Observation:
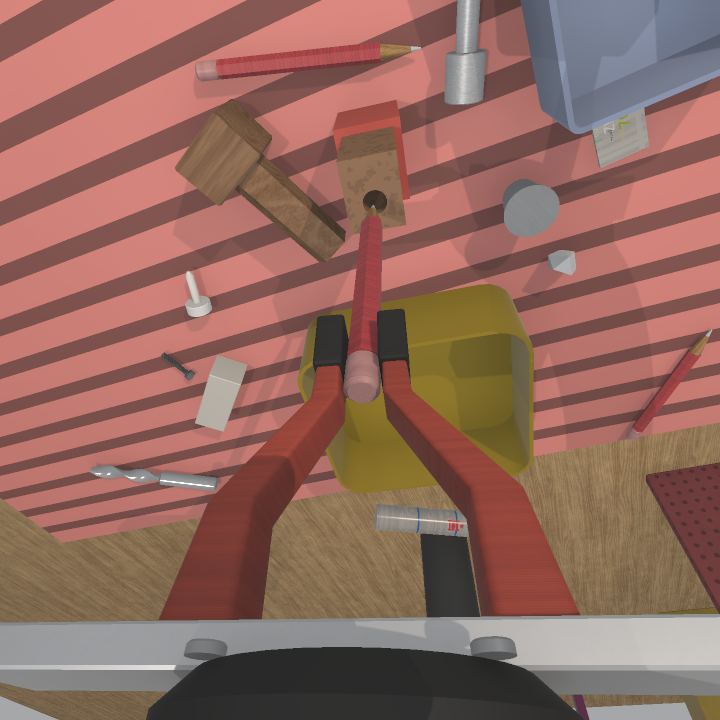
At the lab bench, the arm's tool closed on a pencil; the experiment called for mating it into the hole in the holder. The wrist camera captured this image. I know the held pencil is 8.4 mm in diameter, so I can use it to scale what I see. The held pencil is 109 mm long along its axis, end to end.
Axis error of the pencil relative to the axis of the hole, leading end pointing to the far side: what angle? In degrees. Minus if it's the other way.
-0.7
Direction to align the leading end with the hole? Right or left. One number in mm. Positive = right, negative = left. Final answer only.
1
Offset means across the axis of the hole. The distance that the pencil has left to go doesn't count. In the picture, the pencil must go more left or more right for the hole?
More right
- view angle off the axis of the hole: 20.2°
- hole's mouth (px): (374,202)
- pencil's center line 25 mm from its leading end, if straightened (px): (373,231)
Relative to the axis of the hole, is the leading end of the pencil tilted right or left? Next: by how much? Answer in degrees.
1.3° right
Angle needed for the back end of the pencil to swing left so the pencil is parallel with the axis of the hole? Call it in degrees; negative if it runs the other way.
-1.3
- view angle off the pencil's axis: 21.3°
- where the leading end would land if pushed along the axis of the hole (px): (373,203)
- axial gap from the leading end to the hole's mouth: 3 mm
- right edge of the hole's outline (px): (387,202)
